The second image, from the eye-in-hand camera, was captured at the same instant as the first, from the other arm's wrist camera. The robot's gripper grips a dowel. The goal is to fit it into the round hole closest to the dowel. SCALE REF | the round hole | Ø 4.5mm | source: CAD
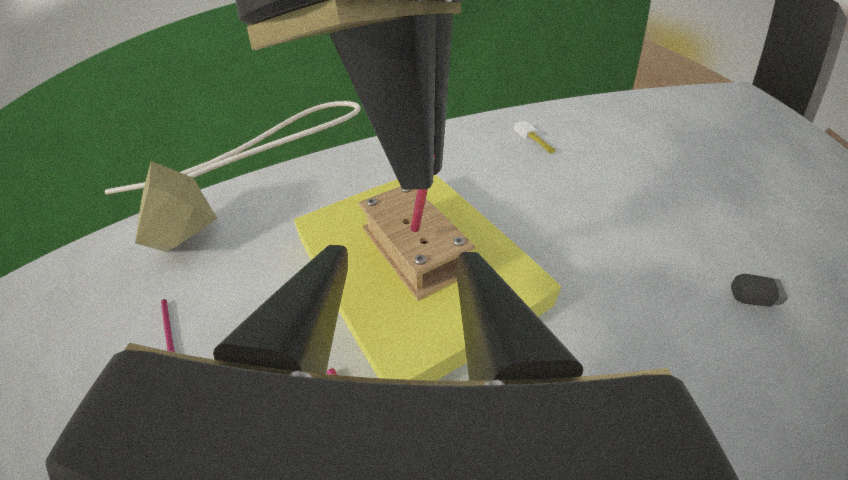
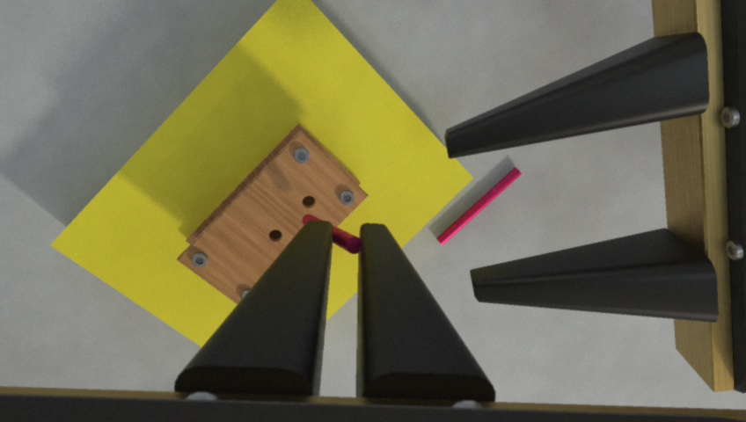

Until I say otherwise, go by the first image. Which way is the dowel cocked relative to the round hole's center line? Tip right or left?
left
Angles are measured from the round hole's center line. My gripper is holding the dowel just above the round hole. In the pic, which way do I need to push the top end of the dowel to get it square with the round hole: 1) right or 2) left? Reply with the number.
2
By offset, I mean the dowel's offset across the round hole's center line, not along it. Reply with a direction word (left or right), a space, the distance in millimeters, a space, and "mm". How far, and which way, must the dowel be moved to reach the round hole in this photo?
right 4.1 mm
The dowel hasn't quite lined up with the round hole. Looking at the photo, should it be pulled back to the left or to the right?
It should be pulled back to the right.
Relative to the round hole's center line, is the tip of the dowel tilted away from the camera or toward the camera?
away
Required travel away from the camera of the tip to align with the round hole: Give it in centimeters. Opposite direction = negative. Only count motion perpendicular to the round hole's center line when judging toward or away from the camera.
-0.18
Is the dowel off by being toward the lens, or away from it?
Away from the lens, 1.8 mm.
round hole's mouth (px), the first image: [424, 240]
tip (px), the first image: [415, 228]
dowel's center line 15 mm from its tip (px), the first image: [418, 208]
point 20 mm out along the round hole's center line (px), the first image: [423, 207]
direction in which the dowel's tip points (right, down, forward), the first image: [-0.13, 0.54, 0.83]
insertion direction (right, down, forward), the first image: [0.02, 0.72, 0.70]
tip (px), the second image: [308, 220]
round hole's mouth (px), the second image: [308, 202]
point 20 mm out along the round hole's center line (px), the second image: [312, 221]
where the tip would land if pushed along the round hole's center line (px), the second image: [307, 214]
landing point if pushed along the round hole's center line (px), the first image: [415, 238]
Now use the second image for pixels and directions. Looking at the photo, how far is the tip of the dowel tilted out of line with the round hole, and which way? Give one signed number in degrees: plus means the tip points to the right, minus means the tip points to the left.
-12°
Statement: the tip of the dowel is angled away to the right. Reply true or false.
false
